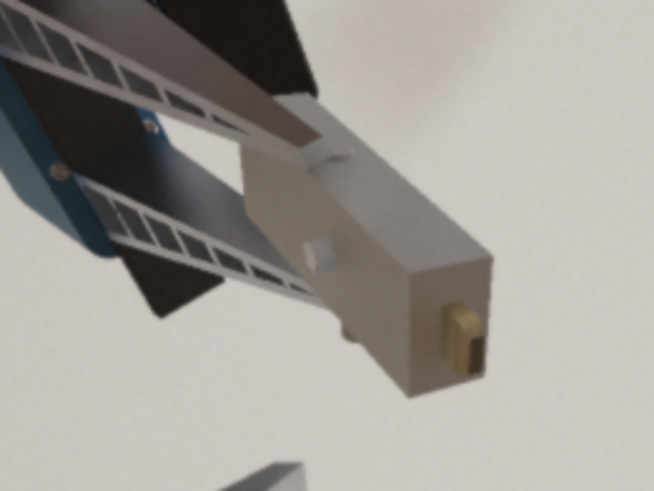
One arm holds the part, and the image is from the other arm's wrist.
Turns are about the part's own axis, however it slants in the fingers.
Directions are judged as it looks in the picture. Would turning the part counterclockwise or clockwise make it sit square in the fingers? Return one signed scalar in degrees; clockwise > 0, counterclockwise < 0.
-17
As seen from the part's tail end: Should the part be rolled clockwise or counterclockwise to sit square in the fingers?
clockwise
